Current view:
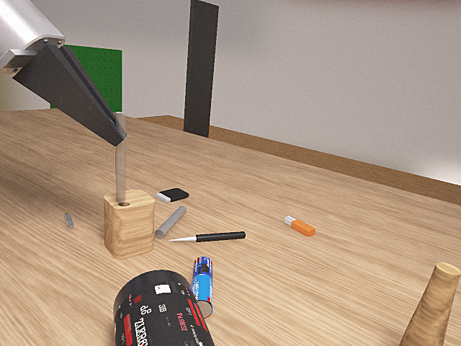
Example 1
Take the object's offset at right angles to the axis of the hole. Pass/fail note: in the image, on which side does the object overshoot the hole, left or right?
Left
